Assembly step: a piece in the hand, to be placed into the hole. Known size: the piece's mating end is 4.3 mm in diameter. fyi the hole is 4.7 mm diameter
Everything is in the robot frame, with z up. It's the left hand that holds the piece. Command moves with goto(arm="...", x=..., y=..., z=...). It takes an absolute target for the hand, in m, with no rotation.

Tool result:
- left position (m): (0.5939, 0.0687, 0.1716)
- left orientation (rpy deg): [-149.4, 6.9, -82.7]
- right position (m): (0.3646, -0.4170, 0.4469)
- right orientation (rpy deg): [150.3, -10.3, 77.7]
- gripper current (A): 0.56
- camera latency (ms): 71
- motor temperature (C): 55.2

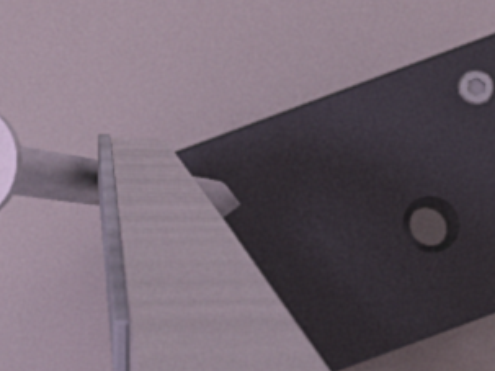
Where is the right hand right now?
(0.3646, -0.4170, 0.4469)
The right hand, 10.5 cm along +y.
goto(arm="right", x=0.3646, y=-0.3120, z=0.4469)
